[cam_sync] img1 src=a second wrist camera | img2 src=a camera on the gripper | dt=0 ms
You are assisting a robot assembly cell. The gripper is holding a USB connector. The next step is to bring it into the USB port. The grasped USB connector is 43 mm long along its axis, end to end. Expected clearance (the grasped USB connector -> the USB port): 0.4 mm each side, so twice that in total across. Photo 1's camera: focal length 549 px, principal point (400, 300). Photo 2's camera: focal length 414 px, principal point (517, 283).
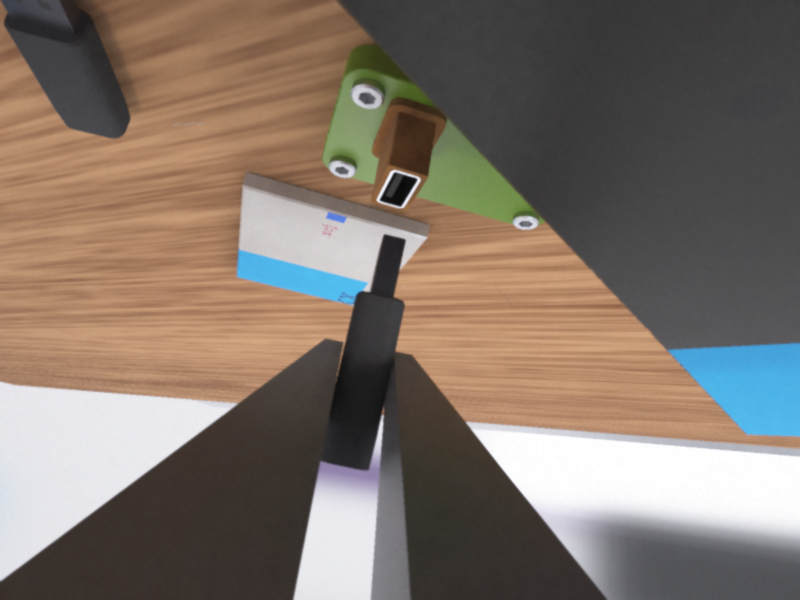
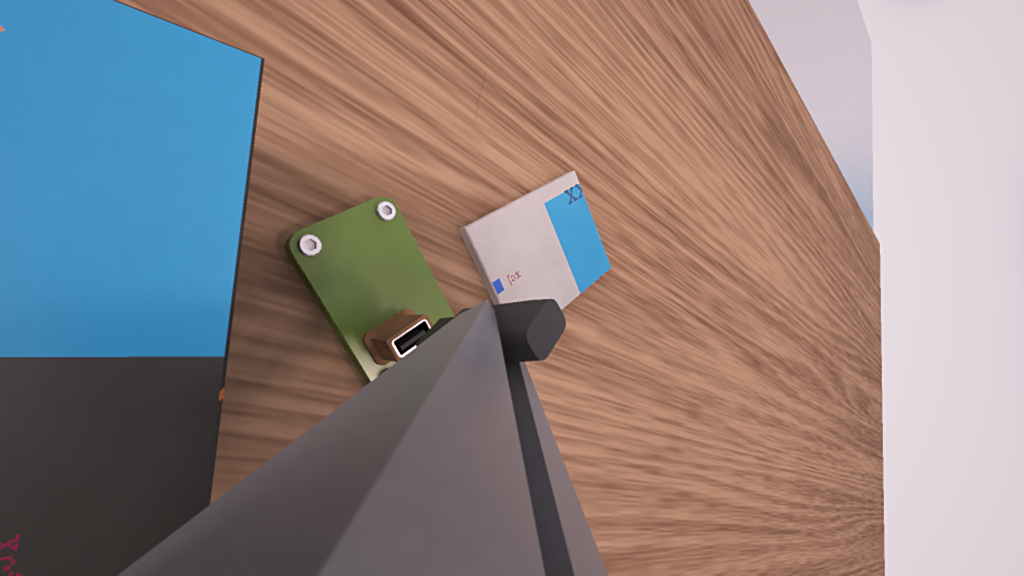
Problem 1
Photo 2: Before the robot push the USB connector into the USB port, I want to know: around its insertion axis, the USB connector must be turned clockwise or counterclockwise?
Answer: Clockwise

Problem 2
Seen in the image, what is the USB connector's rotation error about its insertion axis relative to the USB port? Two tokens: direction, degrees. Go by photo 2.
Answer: anticlockwise 8

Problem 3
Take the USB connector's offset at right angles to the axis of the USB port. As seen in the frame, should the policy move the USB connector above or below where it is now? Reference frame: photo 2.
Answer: Below

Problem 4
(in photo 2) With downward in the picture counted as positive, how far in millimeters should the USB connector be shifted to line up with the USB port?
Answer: +0.8 mm

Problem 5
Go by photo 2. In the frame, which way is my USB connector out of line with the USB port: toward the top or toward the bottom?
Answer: top

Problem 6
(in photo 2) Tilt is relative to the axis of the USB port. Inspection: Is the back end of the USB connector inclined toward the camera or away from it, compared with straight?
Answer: The back end is inclined 8° away from the camera.

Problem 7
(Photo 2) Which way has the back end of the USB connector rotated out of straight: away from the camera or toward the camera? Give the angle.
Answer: Away from the camera, 8°

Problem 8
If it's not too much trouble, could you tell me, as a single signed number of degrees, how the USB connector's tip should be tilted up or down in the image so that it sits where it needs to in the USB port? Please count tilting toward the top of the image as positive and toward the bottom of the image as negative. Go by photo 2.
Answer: +5°
